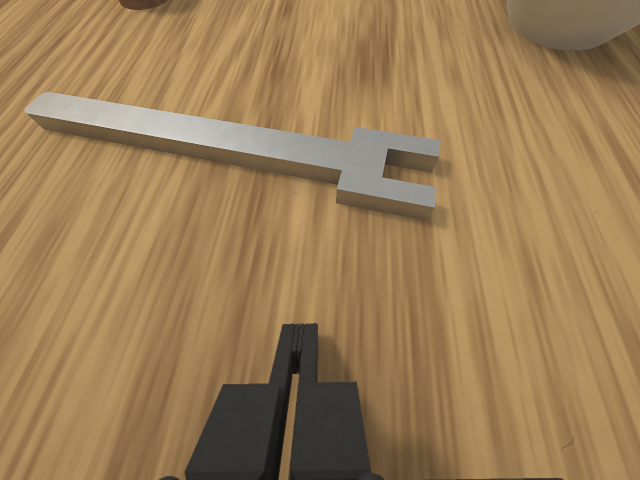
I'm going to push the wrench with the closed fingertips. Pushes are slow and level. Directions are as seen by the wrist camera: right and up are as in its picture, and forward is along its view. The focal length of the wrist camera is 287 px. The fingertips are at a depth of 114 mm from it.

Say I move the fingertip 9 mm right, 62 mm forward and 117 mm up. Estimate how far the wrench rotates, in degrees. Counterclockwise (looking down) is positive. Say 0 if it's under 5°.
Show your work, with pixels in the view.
The push goes from (300, 334) to (322, 110).
In the view, it goes mostly up.
The center of mass is at (235, 144).
The push's line passes right of the center of mass.
Pushing up, right of the center of mass, turns it counterclockwise.
Answer: 23

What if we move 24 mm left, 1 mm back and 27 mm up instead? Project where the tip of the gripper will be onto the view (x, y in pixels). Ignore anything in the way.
(239, 266)
